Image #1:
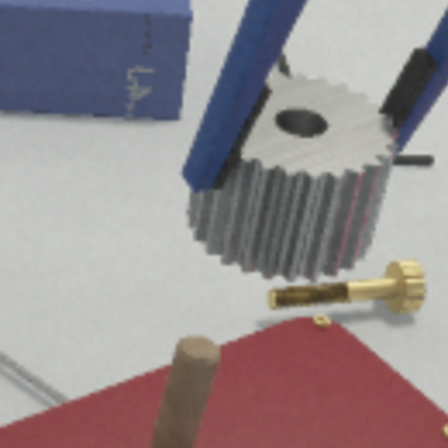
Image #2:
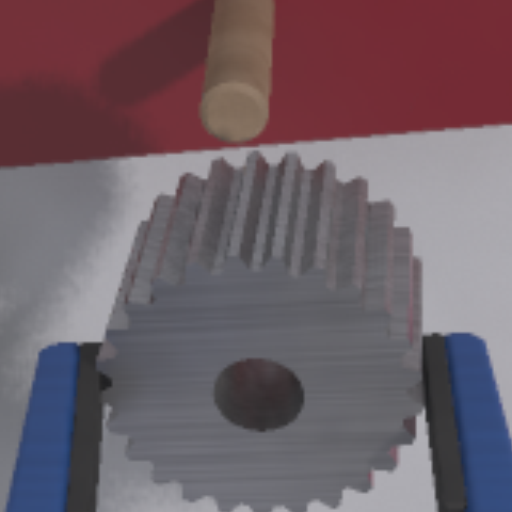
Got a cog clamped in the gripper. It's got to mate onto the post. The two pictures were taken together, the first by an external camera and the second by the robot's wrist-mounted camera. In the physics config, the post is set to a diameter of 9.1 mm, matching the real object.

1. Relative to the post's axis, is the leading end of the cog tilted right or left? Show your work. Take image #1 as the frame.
Leading end at [278, 226]
20 mm back along its center line: [299, 132]
If it were straight, that would be at [306, 133]
The difference has a component of 7.6 px left
At about 5.68 px/mm, that's 7.6 / 5.68 = 1.3 mm
Its back end leans asin(1.3 / 20) = 4° that way, so its leading end points right
Answer: Right
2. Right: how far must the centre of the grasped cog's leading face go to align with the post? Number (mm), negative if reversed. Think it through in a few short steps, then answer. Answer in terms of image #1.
Leading end at [278, 226], post at [199, 347]
Gap along the axis ≈ 31.0 mm
Pushed straight on, it lands at [239, 355]
Its miss has a component of 40.5 px right
Scale that way ≈ 5.06 px/mm
Offset = 40.5 / 5.06 = 8.0 mm
Answer: -8.0
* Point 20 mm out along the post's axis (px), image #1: [222, 265]
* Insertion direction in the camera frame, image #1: [-0.12, 0.69, 0.71]
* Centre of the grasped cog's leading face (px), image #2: [275, 281]
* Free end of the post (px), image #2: [233, 116]
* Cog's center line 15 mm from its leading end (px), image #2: [264, 356]
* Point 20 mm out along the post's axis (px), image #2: [226, 194]
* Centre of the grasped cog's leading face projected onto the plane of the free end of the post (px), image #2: [281, 149]
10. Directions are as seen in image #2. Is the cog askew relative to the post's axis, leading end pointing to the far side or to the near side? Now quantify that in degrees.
2 deg to the far side
